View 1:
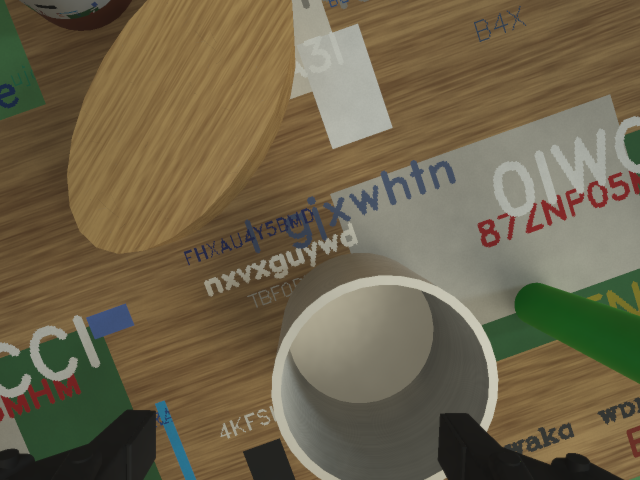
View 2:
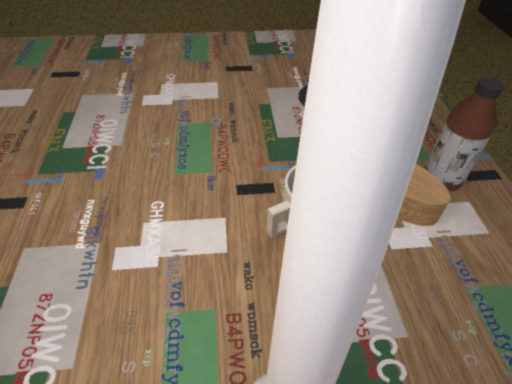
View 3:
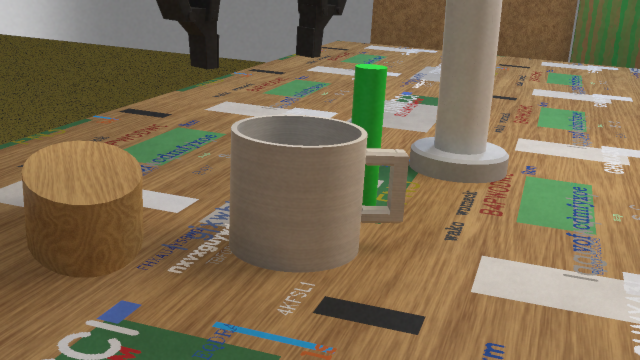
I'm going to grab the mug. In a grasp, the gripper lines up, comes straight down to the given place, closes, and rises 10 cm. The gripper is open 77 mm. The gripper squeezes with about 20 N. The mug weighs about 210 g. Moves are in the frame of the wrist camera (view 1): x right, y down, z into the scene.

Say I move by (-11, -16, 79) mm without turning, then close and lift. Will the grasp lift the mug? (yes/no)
yes

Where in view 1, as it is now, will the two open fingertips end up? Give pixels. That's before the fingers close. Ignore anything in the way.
(196, 322) and (369, 325)
